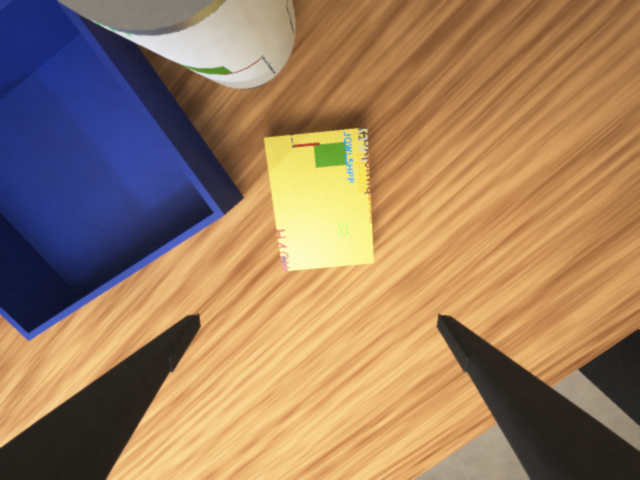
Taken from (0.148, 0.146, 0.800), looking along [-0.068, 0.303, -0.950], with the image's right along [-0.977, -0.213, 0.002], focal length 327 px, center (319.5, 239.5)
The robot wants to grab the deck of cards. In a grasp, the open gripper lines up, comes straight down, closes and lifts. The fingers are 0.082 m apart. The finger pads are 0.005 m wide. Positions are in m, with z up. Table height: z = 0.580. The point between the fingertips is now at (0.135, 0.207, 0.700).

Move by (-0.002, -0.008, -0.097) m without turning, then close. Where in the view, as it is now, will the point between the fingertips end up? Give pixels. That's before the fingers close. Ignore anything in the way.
(325, 225)

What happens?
The fingers miss it, and close on air.

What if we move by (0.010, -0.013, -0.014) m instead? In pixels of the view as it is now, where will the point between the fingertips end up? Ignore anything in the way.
(299, 265)

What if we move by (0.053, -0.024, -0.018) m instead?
(191, 211)

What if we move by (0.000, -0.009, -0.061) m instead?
(322, 239)

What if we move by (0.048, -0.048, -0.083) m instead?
(250, 141)
